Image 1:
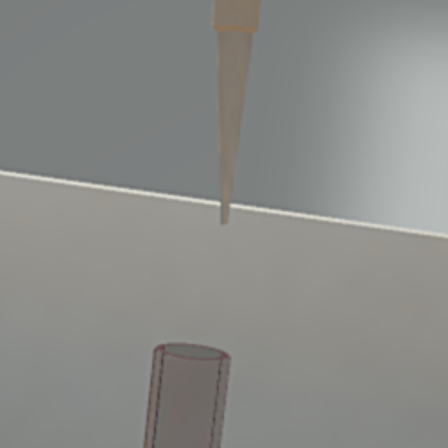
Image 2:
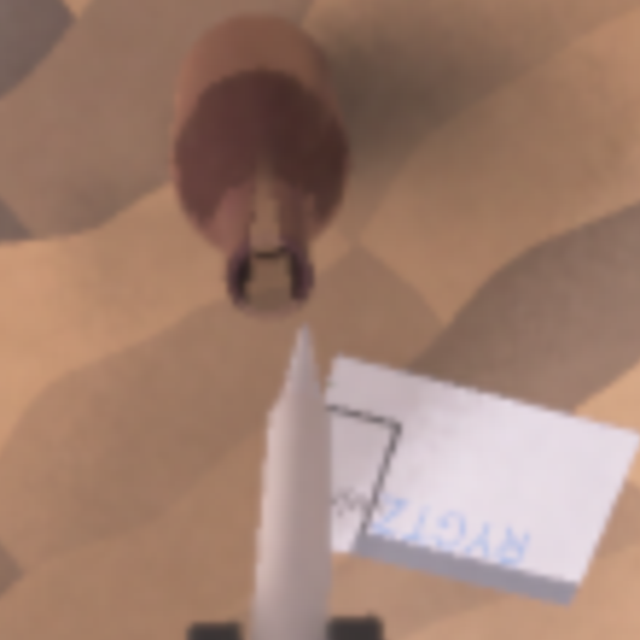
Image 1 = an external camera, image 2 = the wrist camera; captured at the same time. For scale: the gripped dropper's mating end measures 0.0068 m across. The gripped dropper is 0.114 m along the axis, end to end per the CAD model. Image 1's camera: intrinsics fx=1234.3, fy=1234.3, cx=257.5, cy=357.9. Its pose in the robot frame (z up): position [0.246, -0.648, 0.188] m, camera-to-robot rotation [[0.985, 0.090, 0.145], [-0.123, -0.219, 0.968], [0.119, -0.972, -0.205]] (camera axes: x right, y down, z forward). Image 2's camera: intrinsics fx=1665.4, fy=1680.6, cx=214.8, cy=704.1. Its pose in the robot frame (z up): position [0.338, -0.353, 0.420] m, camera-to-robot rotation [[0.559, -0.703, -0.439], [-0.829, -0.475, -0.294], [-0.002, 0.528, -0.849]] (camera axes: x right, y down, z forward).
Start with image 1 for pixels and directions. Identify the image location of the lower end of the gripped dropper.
[224, 224]
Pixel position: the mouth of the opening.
[192, 351]
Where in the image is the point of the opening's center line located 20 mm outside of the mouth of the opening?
[203, 251]
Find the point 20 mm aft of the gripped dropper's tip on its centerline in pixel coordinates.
[230, 117]
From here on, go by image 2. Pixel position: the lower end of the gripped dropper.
[305, 328]
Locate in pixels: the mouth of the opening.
[269, 278]
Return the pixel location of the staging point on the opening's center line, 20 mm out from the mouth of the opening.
[272, 317]
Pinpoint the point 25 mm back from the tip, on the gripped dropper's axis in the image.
[302, 391]
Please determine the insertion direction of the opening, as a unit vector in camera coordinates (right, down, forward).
[0.00, -0.53, 0.85]
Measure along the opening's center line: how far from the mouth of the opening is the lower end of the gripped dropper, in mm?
25.9 mm
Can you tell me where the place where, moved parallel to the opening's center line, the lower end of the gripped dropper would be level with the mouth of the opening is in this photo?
[298, 277]
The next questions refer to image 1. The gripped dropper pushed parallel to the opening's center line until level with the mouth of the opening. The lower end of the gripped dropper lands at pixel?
[209, 357]
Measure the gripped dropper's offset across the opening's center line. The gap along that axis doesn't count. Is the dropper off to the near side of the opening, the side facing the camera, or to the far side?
near
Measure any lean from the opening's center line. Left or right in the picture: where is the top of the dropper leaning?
Left
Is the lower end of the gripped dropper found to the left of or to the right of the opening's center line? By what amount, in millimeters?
right, 3.3 mm
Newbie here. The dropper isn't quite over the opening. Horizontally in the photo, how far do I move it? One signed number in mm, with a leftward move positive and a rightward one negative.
+3.3 mm
